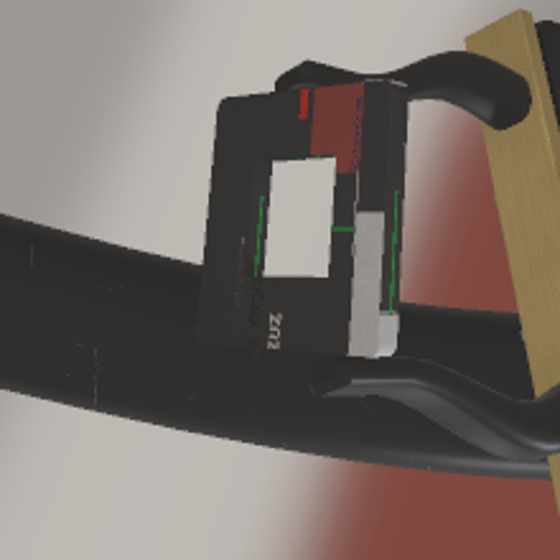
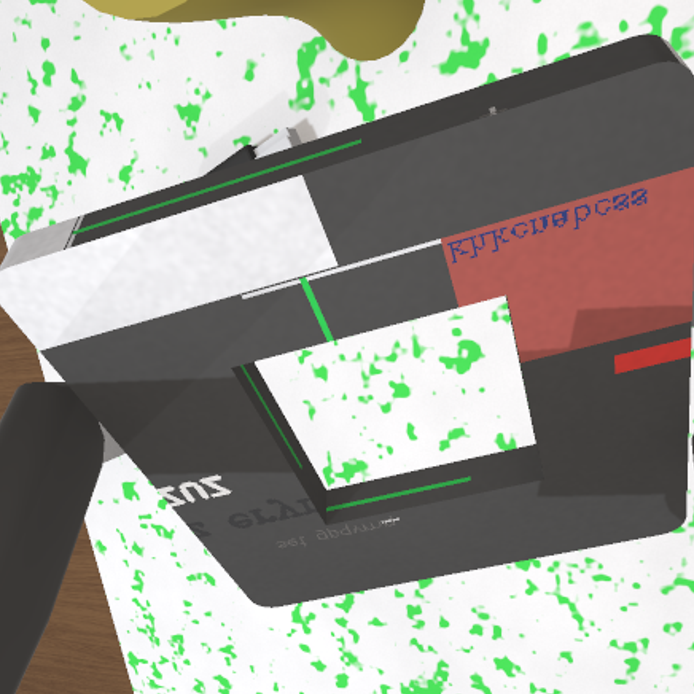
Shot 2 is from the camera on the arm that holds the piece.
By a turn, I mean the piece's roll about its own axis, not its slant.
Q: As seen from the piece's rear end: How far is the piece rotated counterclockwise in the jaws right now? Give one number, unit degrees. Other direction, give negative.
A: 17.0

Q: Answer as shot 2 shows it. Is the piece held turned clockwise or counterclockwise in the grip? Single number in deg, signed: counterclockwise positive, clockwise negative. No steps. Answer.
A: 17.0

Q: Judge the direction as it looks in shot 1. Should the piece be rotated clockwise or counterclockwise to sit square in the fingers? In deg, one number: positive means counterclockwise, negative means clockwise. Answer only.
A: 17.0
